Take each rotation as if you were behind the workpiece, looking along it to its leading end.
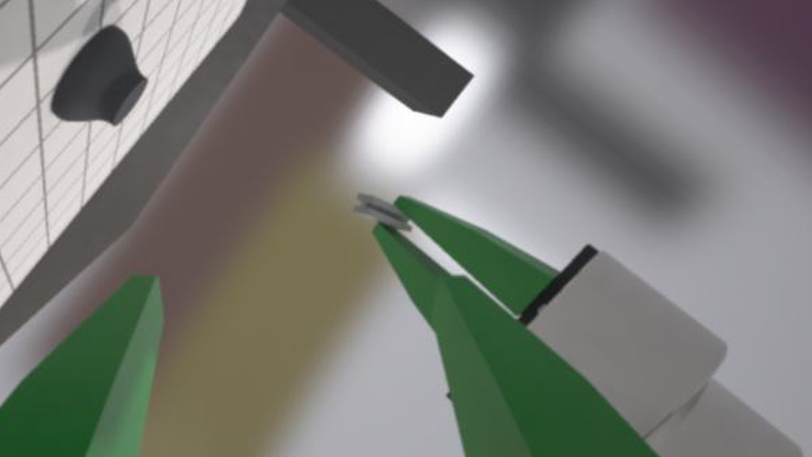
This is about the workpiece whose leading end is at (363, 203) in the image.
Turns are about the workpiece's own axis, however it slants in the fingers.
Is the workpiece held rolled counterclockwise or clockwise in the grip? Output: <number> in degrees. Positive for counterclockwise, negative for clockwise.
-28
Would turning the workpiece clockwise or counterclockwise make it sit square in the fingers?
counterclockwise
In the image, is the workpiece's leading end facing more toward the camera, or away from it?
toward
